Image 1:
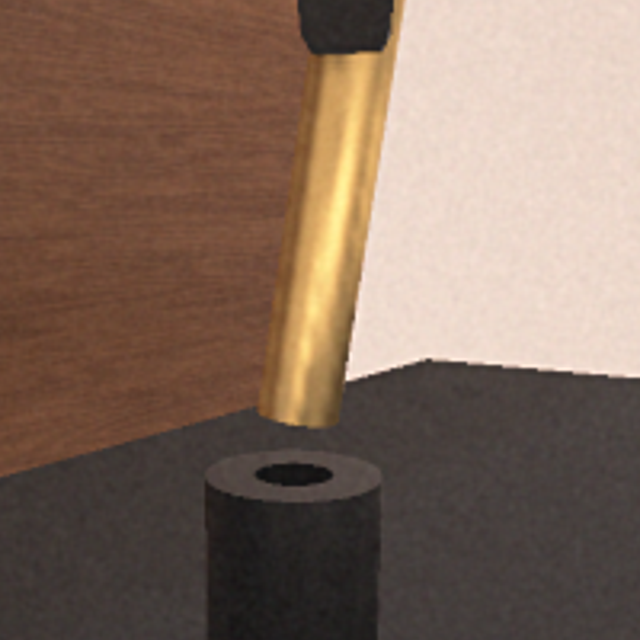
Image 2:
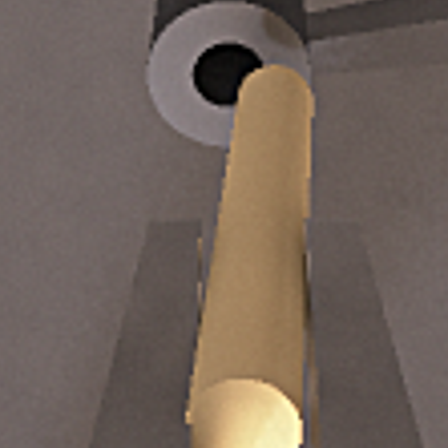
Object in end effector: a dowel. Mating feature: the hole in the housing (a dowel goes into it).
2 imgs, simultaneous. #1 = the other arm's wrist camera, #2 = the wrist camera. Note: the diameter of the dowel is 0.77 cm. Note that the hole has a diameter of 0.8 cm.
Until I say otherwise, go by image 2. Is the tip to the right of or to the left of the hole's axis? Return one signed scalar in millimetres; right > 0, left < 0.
+4.9
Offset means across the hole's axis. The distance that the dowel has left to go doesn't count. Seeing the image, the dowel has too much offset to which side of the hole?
The right
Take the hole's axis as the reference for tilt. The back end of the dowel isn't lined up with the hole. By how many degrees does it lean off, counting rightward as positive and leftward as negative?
-3°
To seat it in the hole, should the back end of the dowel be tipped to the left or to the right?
right
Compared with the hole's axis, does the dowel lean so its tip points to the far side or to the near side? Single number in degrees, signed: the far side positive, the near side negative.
+8
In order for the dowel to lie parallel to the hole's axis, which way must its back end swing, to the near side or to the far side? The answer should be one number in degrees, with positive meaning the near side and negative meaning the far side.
-8
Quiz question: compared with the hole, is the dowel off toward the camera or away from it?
Toward it
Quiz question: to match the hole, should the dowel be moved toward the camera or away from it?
Away from it
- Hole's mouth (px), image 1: (293, 474)
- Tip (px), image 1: (297, 416)
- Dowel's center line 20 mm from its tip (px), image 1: (330, 202)
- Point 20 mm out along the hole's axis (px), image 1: (295, 273)
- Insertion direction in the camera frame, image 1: [-0.01, 0.96, 0.27]
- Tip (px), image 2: (275, 100)
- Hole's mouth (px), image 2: (229, 75)
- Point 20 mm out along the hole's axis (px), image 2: (226, 174)
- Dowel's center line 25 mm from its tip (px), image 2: (264, 205)
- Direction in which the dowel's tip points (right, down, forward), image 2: [0.03, -0.22, 0.97]
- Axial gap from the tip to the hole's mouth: 7.2 mm
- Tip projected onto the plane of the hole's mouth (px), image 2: (274, 68)
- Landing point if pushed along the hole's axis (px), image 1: (296, 489)
